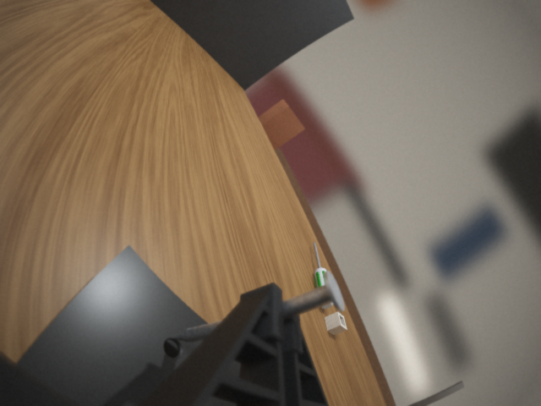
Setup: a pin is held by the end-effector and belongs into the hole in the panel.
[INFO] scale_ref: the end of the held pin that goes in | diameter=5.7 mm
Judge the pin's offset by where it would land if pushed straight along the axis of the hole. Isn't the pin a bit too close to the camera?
No
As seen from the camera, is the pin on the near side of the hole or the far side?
far
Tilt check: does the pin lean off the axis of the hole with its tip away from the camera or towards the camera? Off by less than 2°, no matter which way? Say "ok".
towards
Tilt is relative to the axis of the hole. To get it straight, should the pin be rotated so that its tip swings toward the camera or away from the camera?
Away from the camera
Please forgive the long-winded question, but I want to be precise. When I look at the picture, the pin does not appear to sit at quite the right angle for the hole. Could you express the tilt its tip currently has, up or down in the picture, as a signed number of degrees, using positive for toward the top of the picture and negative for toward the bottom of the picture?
+4°
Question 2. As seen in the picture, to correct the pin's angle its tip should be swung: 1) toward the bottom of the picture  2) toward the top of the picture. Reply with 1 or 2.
1
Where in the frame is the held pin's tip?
x=175, y=338
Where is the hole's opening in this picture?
x=173, y=348
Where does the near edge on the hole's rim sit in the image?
x=165, y=350
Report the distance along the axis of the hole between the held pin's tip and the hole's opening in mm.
0.2 mm
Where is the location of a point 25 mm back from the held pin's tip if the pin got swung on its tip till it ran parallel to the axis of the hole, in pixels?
x=215, y=325
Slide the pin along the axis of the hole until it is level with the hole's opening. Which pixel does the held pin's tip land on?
x=175, y=338
